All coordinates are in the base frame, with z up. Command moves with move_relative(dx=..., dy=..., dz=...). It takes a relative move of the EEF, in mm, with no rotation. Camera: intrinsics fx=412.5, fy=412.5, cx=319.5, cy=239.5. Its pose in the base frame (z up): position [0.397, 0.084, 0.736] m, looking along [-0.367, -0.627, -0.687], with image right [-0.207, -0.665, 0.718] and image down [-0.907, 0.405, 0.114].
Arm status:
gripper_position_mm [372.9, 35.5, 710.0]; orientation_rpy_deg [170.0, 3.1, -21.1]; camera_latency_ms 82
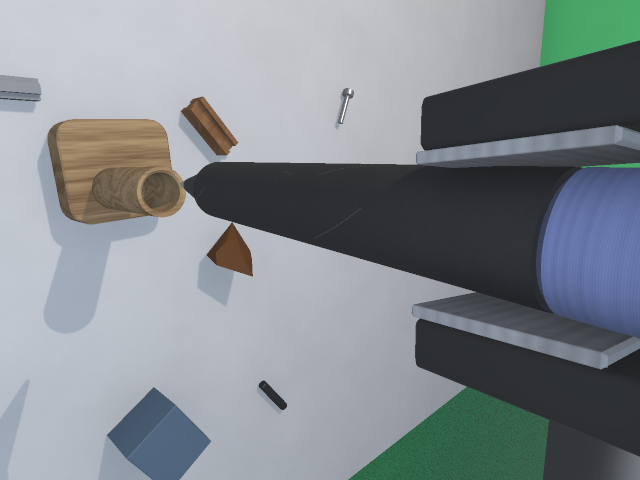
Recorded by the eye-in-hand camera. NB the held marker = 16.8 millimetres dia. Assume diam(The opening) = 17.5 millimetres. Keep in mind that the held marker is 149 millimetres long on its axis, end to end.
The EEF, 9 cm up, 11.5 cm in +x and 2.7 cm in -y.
move_relative(dx=115.0, dy=-27.0, dz=90.0)

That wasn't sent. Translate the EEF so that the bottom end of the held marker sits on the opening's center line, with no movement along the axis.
move_relative(dx=-6.8, dy=-6.9, dz=0.0)
